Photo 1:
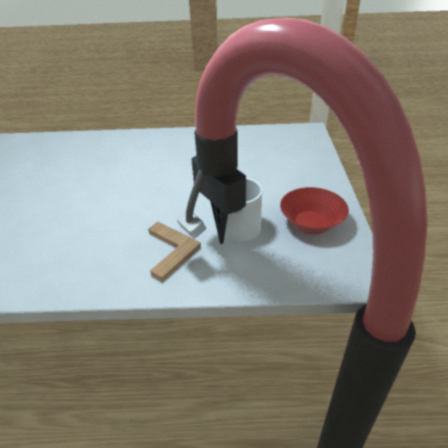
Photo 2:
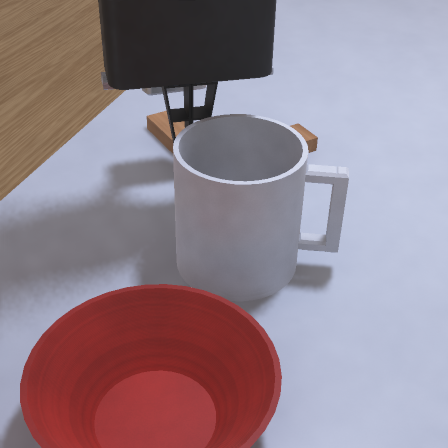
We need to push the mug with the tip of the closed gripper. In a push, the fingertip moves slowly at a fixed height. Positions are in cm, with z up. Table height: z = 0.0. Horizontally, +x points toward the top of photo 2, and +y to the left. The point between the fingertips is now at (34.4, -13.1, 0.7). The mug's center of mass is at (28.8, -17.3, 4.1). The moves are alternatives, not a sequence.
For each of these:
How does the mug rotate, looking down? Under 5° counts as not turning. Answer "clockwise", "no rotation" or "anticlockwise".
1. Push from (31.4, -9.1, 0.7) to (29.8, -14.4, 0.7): no rotation
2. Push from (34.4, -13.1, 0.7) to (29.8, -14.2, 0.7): anticlockwise
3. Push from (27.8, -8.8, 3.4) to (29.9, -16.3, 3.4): clockwise
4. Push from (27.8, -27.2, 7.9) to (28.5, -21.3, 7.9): no rotation
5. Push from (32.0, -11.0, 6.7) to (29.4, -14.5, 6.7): anticlockwise
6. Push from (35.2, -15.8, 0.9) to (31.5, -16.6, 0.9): no rotation
